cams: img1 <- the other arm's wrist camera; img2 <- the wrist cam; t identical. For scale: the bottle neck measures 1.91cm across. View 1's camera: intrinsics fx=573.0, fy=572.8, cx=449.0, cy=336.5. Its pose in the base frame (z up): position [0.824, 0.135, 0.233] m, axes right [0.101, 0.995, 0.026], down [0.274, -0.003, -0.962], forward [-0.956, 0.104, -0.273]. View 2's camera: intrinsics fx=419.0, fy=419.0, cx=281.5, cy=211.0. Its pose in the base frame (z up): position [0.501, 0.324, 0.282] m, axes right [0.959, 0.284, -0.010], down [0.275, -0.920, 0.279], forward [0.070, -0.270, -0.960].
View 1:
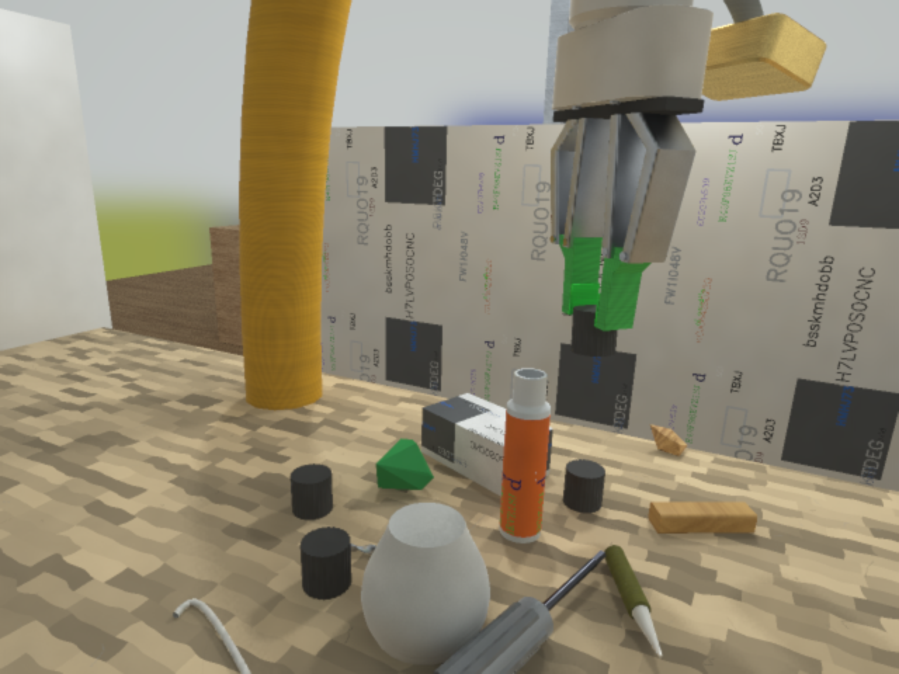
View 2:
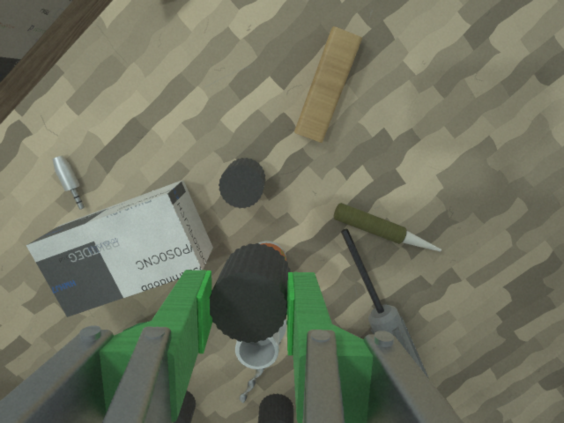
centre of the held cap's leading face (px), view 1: [593, 351]
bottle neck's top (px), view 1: [530, 373]
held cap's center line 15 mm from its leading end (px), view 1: [594, 326]
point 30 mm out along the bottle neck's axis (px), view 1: [534, 323]
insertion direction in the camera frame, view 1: [-0.03, 0.96, 0.27]
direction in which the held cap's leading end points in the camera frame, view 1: [0.00, 0.97, 0.22]
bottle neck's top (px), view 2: [256, 351]
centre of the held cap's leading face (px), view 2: [257, 274]
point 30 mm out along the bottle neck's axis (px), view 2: [251, 400]
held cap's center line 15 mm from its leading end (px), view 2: [252, 292]
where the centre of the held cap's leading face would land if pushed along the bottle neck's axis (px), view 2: [258, 264]
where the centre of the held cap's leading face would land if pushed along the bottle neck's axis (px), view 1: [591, 367]
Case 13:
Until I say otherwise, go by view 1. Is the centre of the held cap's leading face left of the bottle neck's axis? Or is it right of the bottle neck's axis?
right
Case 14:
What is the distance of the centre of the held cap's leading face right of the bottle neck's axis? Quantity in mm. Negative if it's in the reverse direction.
35
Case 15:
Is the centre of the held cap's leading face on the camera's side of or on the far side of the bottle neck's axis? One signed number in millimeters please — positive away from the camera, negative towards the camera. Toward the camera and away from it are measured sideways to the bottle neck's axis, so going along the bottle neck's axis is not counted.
22
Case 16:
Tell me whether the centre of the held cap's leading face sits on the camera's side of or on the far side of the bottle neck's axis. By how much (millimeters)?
22 mm to the far side
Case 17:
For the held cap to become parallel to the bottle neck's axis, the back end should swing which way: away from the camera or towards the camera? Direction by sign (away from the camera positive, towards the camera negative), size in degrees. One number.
-3
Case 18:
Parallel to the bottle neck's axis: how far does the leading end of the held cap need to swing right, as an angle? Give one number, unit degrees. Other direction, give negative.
-2
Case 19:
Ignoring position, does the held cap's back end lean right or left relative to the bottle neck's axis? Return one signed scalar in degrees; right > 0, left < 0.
-2
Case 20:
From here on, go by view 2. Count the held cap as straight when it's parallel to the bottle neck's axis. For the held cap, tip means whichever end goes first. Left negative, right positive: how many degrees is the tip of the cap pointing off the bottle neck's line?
3°
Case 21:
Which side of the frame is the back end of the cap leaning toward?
Left
